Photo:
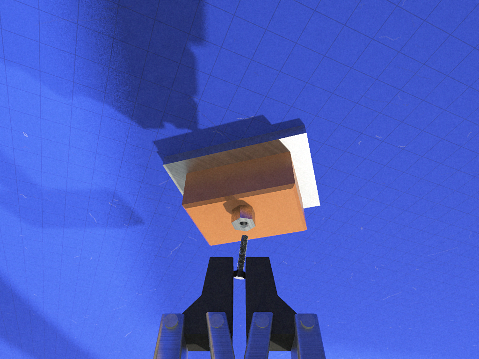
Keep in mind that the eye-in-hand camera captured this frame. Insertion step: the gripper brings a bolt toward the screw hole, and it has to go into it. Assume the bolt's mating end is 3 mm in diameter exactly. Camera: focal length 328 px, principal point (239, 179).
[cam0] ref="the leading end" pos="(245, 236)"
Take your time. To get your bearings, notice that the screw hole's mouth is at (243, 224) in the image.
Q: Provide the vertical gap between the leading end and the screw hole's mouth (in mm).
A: 6.5 mm

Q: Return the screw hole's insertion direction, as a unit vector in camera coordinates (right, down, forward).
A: [0.00, -0.73, 0.68]

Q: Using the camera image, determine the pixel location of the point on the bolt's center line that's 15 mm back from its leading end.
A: (240, 270)

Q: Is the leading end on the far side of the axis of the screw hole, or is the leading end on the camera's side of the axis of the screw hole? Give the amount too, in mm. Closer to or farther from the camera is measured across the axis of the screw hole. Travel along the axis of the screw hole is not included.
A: camera's side, 0.8 mm

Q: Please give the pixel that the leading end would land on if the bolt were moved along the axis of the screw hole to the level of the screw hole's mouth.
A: (244, 223)

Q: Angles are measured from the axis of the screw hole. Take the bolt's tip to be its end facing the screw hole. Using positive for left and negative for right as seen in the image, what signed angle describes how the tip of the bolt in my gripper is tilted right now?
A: -8.6°

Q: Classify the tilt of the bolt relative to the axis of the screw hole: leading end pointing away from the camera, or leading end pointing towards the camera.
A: towards

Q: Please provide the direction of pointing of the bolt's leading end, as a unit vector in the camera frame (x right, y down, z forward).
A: [0.14, -0.87, 0.48]

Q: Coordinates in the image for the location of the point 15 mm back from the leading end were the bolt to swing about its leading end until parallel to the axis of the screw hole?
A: (245, 267)
